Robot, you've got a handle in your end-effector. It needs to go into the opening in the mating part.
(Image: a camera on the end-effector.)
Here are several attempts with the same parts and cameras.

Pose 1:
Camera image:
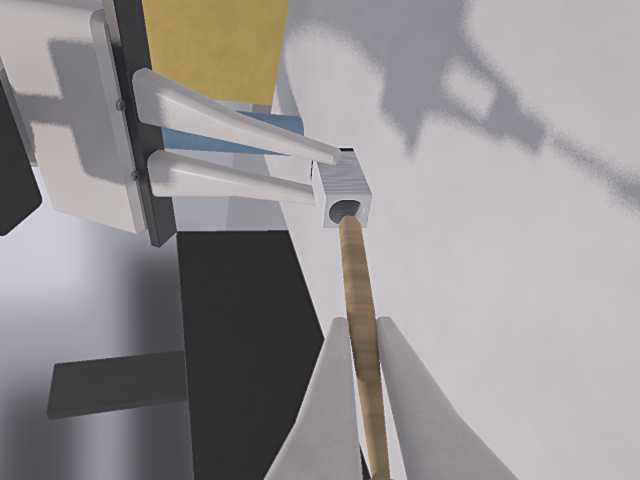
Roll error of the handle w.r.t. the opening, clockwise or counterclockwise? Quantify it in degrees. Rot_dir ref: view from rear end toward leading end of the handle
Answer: 2° clockwise
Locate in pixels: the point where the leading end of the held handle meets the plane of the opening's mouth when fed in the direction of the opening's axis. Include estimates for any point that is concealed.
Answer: (345, 206)

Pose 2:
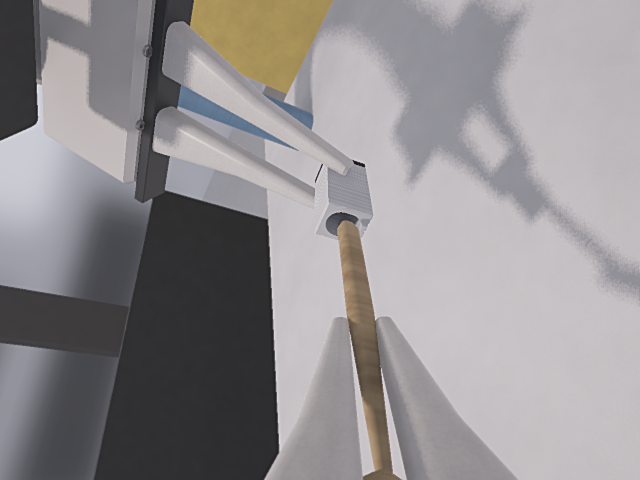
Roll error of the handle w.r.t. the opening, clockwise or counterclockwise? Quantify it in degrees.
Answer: 3° clockwise
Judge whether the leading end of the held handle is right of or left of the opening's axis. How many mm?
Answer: 1.4 mm right
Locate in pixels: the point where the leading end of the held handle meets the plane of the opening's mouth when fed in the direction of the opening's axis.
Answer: (346, 218)

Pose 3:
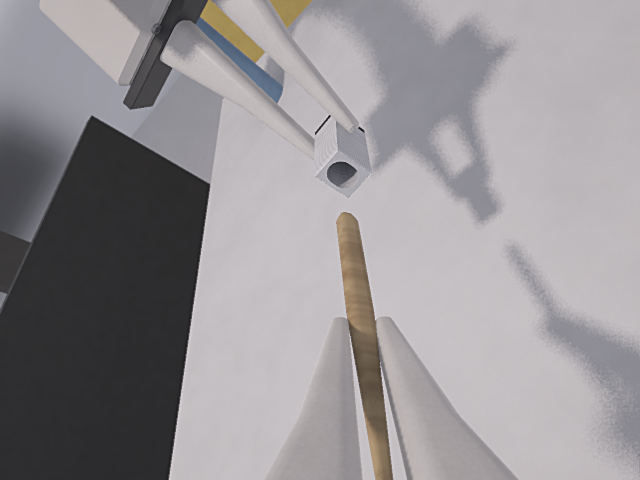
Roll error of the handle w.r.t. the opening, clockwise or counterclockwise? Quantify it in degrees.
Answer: 18° counterclockwise
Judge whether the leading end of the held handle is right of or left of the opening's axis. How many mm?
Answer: 0.1 mm right
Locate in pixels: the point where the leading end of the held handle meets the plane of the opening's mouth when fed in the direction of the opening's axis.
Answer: (343, 174)

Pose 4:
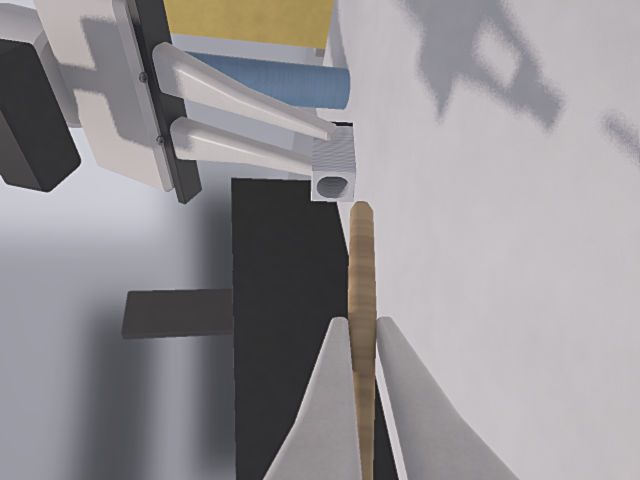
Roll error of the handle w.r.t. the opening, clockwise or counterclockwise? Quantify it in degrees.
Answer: 1° clockwise
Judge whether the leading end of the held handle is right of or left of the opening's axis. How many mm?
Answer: 10.4 mm right
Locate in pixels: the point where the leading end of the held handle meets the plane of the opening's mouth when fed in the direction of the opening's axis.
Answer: (358, 162)
